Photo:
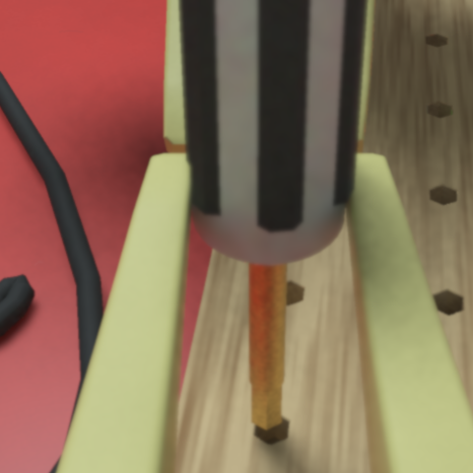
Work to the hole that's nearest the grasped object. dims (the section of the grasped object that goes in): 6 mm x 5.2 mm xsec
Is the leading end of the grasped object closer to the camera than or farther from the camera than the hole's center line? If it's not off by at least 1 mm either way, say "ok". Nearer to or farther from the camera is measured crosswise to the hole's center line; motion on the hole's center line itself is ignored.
ok
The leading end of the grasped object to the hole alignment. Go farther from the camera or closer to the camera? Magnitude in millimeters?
Closer, 0.1 mm
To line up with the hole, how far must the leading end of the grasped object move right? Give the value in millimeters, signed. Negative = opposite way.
+0.9
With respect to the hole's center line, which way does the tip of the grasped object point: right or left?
Left
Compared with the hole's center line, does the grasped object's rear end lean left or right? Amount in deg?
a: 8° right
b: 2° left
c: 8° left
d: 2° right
d
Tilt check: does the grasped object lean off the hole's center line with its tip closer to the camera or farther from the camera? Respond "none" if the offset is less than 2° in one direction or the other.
none
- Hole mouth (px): (271, 427)
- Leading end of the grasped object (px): (266, 416)
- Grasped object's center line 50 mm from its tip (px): (268, 194)
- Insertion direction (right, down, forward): [0.04, 0.82, 0.57]
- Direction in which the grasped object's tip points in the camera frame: [0.00, 0.83, 0.56]
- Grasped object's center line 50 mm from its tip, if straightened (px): (253, 198)
